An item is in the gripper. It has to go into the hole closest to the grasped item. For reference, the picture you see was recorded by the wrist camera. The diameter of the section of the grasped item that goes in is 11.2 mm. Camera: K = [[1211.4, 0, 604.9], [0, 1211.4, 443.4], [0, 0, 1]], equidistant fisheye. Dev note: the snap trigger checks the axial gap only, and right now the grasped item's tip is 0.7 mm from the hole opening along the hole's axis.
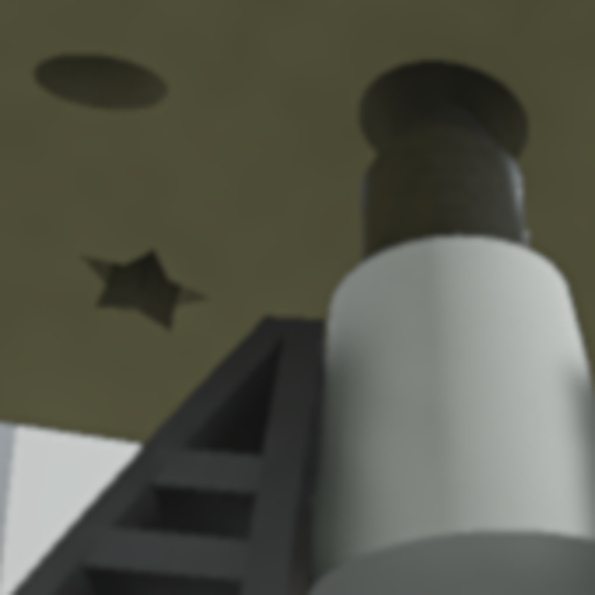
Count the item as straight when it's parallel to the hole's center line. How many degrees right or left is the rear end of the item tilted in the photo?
12° right.

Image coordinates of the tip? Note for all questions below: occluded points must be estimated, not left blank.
[436, 130]

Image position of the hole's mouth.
[443, 124]

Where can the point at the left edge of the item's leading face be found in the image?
[398, 128]

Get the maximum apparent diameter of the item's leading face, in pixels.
76 px

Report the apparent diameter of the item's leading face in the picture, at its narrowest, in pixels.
52 px

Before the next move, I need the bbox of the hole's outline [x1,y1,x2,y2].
[358, 59, 529, 182]

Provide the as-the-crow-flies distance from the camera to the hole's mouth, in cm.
9.0 cm

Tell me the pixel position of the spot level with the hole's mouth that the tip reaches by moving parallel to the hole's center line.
[437, 124]

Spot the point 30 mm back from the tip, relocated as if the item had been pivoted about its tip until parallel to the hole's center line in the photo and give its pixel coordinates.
[364, 490]
